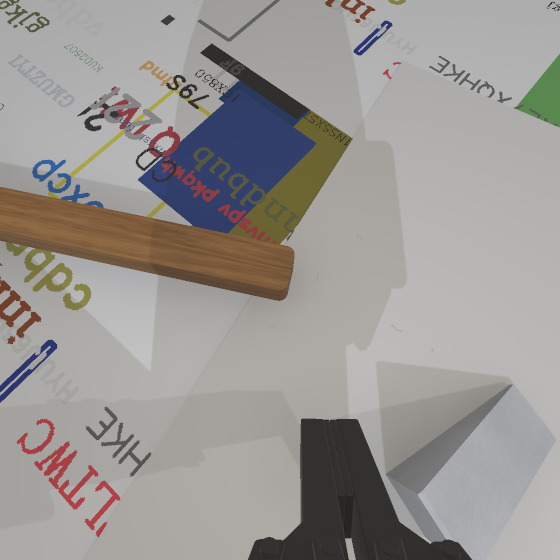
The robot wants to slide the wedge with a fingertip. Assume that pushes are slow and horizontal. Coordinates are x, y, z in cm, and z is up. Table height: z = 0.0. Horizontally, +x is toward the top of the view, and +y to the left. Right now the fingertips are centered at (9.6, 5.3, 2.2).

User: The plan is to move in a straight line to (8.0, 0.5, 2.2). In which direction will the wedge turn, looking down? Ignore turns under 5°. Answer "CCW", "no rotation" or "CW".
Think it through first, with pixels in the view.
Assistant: The push goes from (328, 437) to (451, 482).
In the view, it goes mostly right.
The center of mass is at (466, 475). Projected to the push's height, it's at (476, 479).
The push's line passes below the center of mass.
Pushing right, below the center of mass, turns it counterclockwise.
Answer: CCW

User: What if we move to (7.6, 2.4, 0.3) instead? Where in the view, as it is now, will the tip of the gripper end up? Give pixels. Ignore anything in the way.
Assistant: (390, 482)
